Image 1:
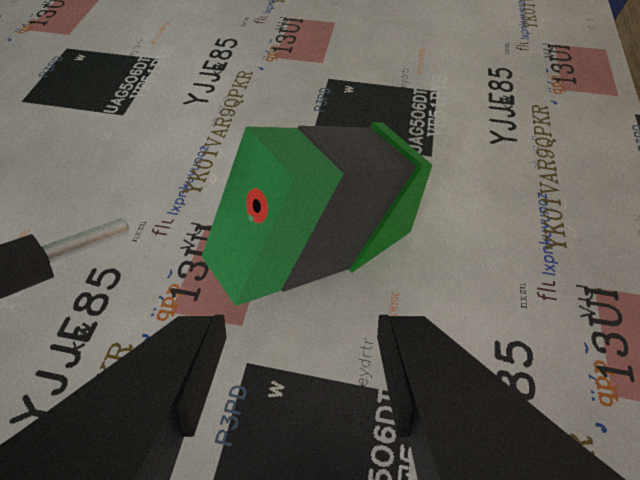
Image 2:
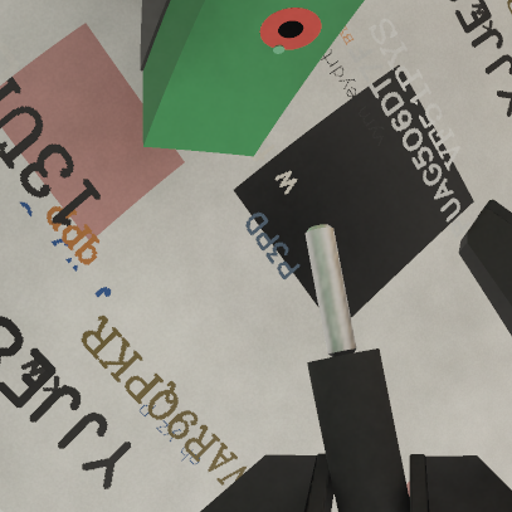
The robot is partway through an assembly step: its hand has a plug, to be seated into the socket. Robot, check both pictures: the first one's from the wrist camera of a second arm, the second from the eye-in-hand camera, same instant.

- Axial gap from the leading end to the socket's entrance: 37.7 mm
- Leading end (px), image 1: (126, 225)
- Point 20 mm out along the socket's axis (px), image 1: (196, 214)
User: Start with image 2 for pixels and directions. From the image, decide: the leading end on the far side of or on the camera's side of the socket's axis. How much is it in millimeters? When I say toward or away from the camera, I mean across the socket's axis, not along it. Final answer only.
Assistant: Far side, 0.3 mm
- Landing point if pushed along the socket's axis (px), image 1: (254, 206)
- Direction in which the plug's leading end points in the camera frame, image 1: [0.68, -0.38, 0.62]
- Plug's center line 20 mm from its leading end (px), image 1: (31, 260)
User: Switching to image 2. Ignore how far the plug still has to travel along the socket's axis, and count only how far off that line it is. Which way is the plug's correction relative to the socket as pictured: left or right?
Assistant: Right
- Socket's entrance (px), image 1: (256, 205)
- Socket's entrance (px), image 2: (290, 29)
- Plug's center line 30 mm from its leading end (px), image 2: (360, 442)
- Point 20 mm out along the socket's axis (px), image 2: (306, 122)
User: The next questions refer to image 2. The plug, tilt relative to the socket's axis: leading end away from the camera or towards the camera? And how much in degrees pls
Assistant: Towards, 12.8°
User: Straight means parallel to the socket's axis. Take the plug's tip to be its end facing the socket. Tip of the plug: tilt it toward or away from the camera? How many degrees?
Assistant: Away, 12.8°
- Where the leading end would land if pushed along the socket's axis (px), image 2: (285, 31)
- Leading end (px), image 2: (318, 227)
